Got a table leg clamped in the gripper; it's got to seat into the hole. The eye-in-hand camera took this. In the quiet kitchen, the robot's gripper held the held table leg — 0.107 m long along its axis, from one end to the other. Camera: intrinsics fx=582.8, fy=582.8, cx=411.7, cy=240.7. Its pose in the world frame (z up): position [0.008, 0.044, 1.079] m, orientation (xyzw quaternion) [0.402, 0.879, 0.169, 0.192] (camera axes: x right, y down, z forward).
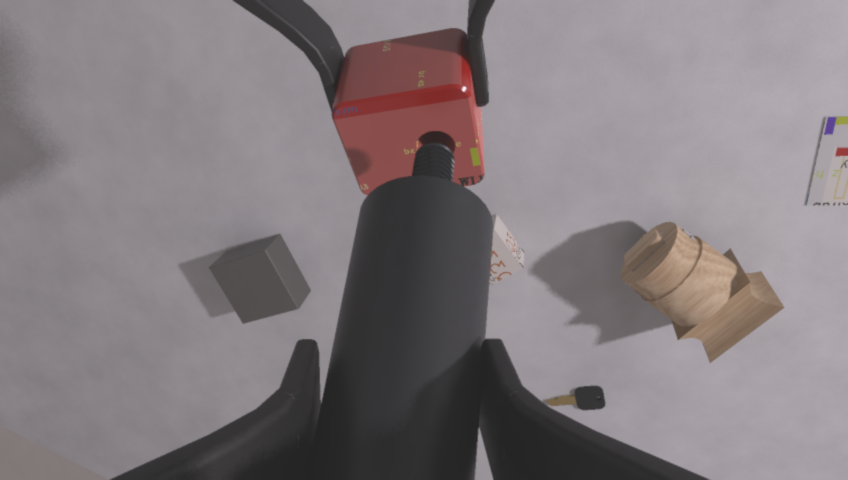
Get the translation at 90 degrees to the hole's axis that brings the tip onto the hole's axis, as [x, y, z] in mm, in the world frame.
[5.0, 3.5, -2.3]
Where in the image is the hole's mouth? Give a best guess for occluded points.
(435, 146)
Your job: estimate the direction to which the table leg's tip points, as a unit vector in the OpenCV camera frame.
[0.11, -0.74, 0.66]
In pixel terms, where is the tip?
(434, 157)
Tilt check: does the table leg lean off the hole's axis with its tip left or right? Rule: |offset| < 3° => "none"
right
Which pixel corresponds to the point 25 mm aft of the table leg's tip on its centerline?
(424, 233)
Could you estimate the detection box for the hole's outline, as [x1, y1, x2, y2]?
[416, 130, 455, 161]
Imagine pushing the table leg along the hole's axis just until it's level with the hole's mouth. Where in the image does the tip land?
(435, 126)
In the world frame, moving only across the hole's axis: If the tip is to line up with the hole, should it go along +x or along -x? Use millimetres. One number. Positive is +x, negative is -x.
5
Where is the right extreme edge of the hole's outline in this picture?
(455, 147)
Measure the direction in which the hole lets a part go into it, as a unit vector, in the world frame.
[-0.19, -0.33, -0.92]
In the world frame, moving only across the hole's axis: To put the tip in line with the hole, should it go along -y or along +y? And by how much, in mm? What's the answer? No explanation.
3 mm +y
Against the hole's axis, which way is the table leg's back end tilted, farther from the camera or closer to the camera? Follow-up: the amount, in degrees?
0°
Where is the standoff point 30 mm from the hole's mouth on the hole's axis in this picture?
(432, 229)
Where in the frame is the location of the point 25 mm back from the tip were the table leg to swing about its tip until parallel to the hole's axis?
(432, 233)
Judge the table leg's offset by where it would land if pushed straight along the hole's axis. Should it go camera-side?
No.
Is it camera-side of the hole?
Yes.
